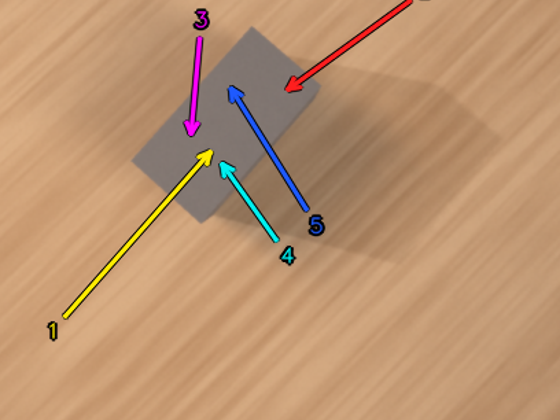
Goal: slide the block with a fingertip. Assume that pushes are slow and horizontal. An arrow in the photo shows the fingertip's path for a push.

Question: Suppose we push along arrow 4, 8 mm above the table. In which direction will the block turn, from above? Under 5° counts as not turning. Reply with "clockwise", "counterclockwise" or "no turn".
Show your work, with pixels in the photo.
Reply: The push goes from [276, 240] to [222, 164].
In the photo, it goes mostly up.
The center of mass is at [231, 127].
The push's line passes left of the center of mass.
Pushing up, left of the center of mass, turns it clockwise.
Answer: clockwise
